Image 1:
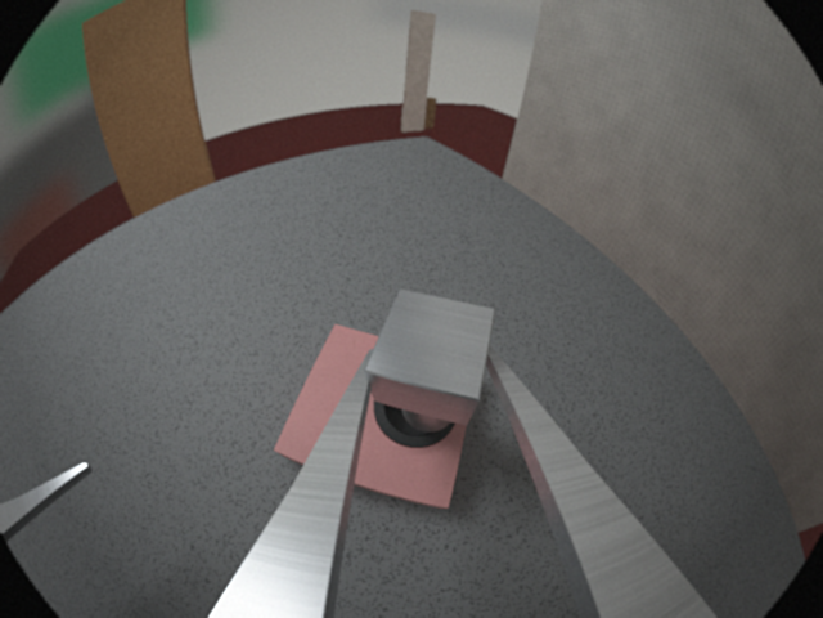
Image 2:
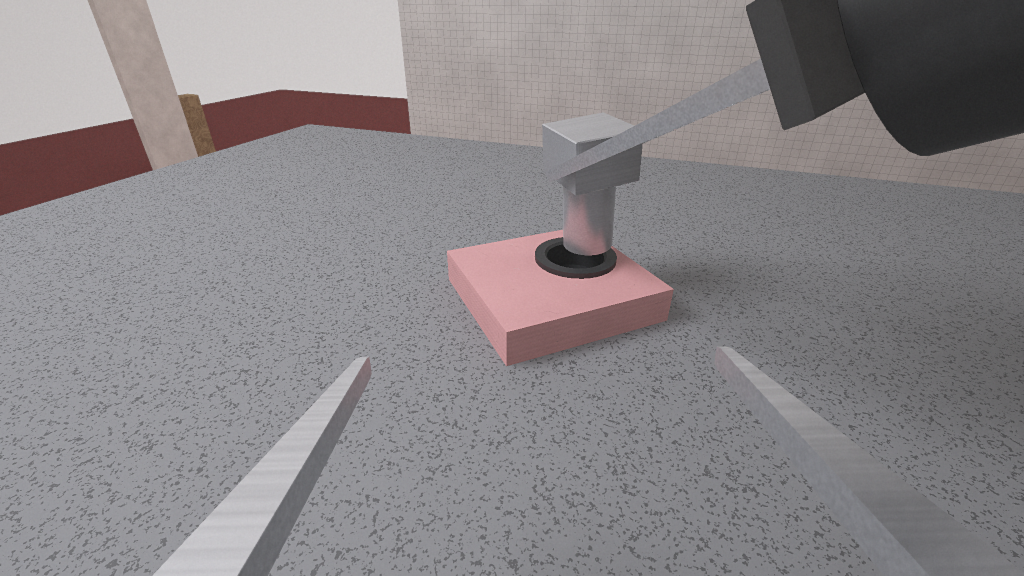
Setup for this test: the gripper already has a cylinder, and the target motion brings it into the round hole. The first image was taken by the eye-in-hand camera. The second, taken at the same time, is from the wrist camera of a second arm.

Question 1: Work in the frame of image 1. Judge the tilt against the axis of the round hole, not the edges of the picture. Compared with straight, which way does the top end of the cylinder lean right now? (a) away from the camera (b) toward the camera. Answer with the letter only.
b

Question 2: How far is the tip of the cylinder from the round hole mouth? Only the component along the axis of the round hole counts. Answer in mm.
5.4 mm

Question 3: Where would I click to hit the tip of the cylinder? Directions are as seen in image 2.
(587, 242)

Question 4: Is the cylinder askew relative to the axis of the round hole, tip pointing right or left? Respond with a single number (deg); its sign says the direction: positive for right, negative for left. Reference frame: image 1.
+5.3

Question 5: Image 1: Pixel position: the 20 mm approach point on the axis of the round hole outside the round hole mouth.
(421, 388)

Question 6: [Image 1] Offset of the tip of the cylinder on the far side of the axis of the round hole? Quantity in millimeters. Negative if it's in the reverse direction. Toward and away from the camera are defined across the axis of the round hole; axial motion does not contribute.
-1.0

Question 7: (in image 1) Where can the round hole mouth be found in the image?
(416, 405)

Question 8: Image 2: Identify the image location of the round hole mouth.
(575, 253)

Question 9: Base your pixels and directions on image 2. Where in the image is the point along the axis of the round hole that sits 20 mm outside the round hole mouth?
(578, 215)

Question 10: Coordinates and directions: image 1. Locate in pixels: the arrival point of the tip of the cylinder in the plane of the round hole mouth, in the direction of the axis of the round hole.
(427, 411)

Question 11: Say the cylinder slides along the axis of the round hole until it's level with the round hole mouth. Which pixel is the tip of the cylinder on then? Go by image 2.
(586, 252)

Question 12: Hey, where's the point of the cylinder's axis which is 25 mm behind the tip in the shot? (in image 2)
(589, 194)

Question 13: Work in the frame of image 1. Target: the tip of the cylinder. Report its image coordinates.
(429, 406)

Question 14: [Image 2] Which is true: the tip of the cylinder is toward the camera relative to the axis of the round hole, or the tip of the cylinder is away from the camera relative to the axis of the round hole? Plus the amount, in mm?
2.1 mm away

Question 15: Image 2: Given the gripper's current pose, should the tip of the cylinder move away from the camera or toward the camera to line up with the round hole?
Toward
